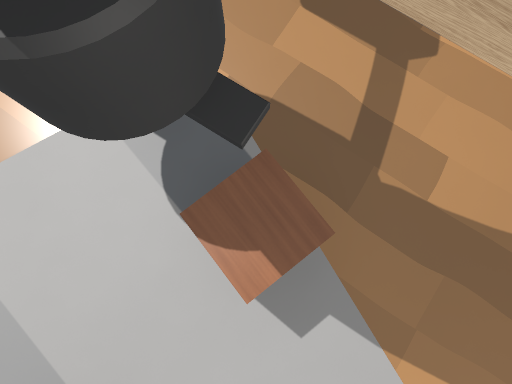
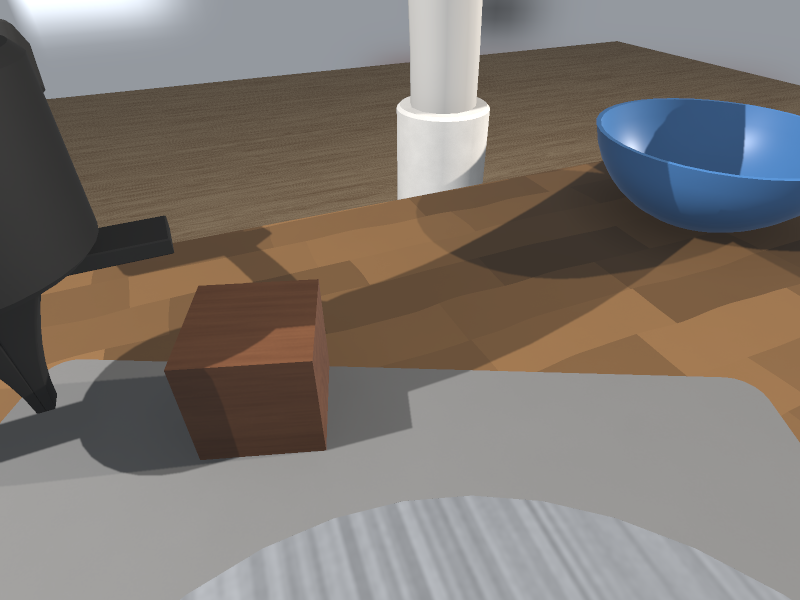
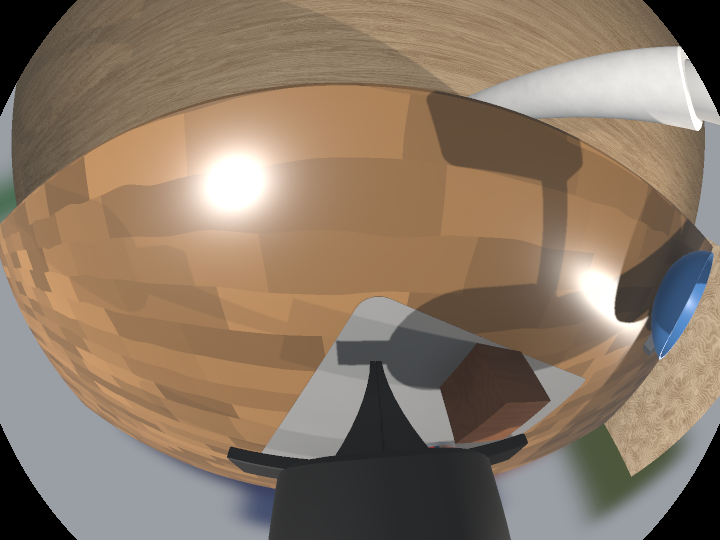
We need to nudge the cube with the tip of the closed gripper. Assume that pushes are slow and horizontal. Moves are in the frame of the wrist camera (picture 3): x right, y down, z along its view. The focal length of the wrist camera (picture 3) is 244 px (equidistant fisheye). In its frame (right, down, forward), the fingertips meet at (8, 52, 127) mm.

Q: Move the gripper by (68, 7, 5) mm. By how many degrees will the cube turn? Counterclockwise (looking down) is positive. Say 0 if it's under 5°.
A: -22

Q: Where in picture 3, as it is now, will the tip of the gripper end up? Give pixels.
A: (482, 364)

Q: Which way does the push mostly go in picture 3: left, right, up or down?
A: right

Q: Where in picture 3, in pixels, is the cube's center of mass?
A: (493, 395)

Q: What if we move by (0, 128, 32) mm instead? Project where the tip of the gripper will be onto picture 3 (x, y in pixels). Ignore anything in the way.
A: (369, 476)

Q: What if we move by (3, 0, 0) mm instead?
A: (380, 364)

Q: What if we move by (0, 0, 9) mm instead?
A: (374, 359)

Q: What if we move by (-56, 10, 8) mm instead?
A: (281, 371)
